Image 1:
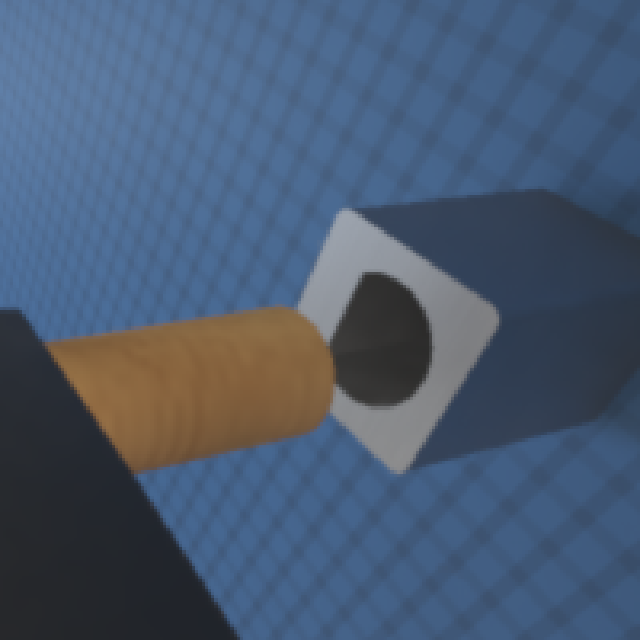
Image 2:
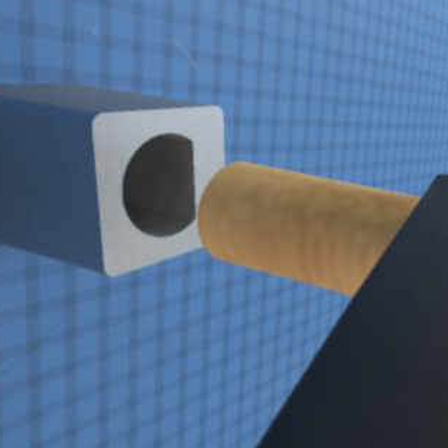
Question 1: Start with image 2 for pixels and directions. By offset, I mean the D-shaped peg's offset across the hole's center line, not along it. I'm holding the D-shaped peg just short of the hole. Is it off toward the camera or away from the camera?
It's off toward the camera.

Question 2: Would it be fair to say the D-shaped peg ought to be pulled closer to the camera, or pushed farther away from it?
pushed

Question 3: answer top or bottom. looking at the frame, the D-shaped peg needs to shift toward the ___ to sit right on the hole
top

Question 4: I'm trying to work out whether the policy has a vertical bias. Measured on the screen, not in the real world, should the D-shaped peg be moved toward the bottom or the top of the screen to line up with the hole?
Top

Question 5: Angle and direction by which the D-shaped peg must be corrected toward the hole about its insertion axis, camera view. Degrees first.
13° clockwise
